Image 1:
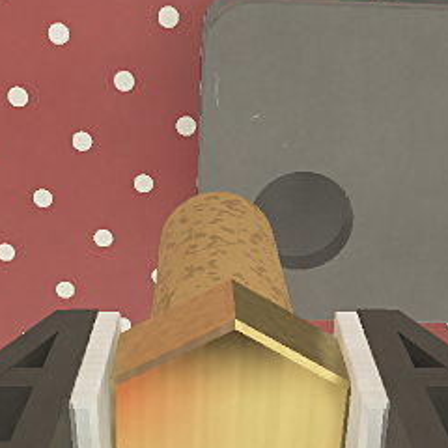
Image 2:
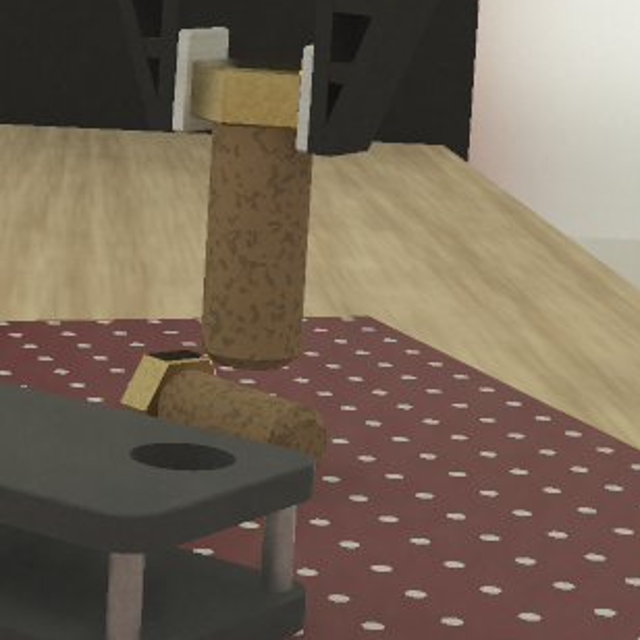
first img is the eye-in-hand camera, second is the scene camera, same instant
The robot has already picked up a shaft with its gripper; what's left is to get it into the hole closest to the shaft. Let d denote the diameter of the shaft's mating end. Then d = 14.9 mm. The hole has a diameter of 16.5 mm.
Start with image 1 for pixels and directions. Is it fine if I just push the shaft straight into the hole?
Not yet. Shift the shaft 12 mm right and 7 mm away from the camera. Then guide it straight in.
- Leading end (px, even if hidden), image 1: (216, 240)
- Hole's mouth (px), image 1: (301, 222)
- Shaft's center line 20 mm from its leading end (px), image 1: (221, 307)
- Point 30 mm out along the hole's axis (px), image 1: (331, 307)
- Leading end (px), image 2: (249, 362)
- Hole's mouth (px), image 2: (182, 456)
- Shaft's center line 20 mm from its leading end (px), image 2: (257, 229)
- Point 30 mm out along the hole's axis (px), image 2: (192, 265)
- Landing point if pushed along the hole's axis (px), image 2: (242, 478)
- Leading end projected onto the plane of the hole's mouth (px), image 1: (214, 198)
